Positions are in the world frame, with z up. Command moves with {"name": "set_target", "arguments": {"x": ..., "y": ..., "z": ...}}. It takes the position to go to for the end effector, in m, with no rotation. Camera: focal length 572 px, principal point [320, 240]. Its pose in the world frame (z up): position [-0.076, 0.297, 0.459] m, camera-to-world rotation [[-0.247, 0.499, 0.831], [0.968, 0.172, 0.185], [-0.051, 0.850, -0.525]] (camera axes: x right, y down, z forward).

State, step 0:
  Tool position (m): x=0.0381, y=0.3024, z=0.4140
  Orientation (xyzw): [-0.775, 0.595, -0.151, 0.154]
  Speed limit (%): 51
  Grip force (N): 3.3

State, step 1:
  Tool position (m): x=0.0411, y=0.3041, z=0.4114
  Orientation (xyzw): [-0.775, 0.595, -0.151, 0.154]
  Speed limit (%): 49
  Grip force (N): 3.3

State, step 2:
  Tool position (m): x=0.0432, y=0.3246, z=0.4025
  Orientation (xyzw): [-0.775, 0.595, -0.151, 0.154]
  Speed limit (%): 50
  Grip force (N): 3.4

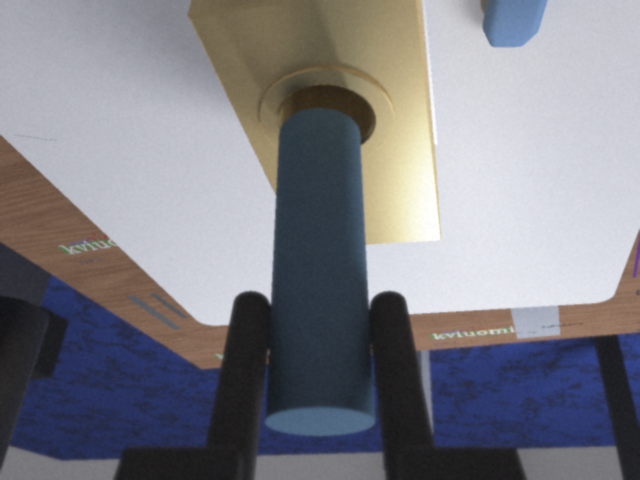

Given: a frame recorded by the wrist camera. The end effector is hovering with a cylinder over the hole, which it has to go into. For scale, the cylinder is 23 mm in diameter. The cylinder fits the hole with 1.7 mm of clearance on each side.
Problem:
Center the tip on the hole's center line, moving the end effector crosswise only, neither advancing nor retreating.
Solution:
{"name": "set_target", "arguments": {"x": 0.0420, "y": 0.3260, "z": 0.4025}}
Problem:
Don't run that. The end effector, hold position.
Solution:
{"name": "set_target", "arguments": {"x": 0.0432, "y": 0.3246, "z": 0.4025}}
